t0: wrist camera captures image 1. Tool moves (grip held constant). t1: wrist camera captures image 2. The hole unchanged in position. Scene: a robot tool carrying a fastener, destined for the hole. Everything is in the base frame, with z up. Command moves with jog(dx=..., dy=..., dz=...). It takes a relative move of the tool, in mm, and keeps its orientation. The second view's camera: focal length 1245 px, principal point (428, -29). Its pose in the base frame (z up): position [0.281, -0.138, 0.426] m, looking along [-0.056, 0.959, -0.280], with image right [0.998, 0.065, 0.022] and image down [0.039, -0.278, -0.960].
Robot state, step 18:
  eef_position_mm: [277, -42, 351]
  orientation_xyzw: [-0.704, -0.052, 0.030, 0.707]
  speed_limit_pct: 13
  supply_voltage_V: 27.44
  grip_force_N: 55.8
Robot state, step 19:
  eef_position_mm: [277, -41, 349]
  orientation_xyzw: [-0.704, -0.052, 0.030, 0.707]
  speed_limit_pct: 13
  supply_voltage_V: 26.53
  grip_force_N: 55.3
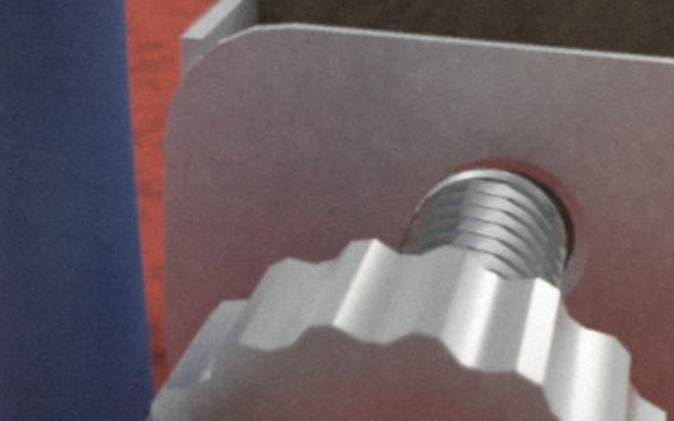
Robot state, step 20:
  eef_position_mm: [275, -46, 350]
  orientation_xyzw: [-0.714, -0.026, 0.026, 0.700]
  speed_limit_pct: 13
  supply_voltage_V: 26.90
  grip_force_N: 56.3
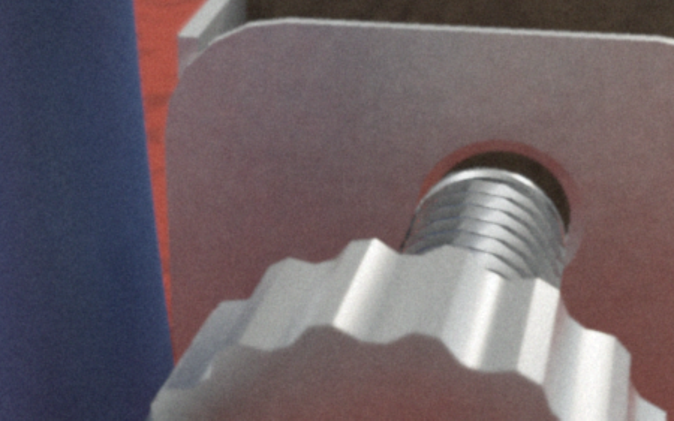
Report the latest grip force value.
56.3 N
